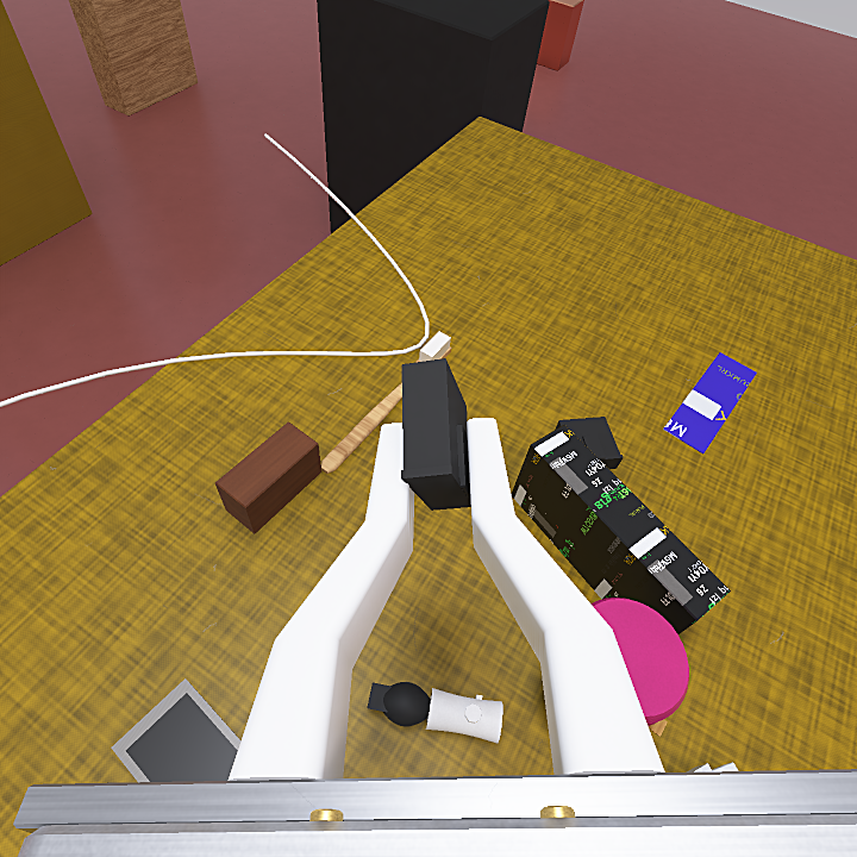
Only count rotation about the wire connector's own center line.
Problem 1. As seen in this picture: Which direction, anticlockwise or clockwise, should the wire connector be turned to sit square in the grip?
clockwise
